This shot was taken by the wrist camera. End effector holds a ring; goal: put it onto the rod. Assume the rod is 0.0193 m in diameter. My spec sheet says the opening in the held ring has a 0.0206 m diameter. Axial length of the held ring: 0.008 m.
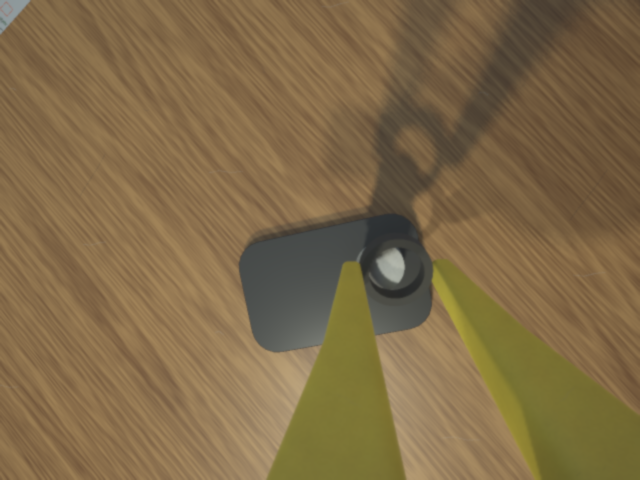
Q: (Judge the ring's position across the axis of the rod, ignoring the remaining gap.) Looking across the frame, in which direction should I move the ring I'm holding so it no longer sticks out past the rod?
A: To the left.
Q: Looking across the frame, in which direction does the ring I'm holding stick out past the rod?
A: To the right.
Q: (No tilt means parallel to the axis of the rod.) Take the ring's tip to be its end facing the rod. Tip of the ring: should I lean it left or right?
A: Right.
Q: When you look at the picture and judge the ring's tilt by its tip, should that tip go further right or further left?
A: The tip should go further right.
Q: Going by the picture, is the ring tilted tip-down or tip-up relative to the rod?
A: tip-up
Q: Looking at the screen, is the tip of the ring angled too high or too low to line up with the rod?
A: Too high
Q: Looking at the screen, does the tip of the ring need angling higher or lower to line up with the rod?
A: Lower
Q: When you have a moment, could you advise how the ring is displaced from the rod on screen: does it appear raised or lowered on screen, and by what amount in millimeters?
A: Raised, 1.0 mm
